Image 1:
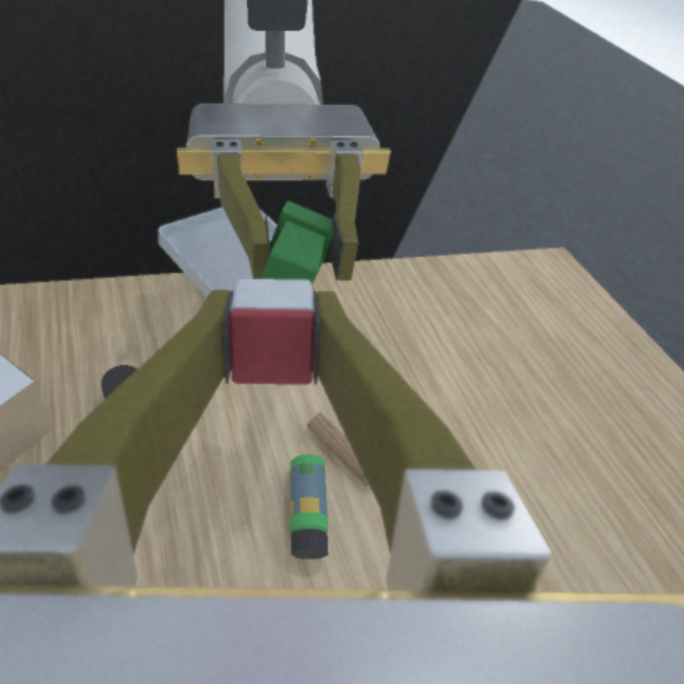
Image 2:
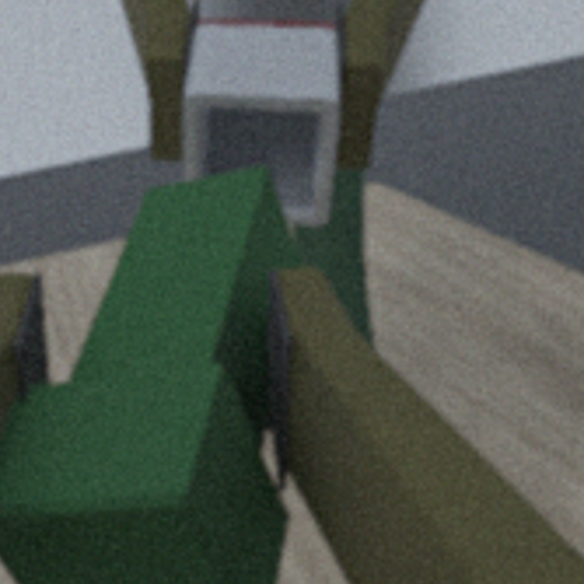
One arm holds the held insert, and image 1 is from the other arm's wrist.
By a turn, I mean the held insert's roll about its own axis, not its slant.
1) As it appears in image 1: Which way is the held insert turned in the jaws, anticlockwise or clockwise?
clockwise
